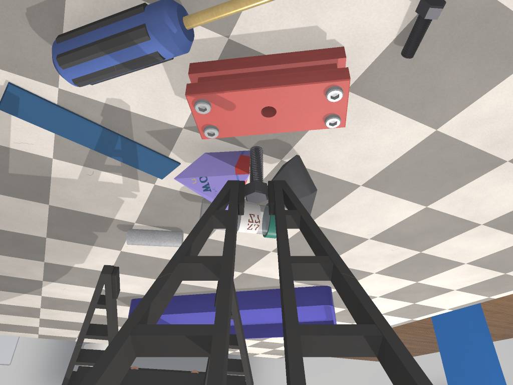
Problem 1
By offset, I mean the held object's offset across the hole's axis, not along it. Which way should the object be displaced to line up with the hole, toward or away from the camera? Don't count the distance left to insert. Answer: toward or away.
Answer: toward
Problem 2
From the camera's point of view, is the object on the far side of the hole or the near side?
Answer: The far side
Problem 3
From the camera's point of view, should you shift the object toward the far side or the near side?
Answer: The near side
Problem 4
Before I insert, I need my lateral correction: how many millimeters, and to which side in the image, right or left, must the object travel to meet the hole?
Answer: 4.9 mm, right
